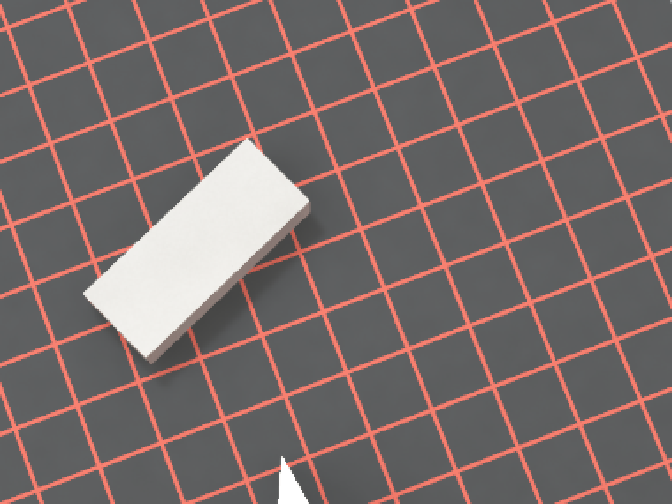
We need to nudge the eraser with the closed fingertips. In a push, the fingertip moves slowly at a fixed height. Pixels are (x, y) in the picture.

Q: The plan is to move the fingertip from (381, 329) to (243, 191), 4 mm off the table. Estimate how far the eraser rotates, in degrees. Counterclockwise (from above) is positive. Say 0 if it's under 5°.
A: 51
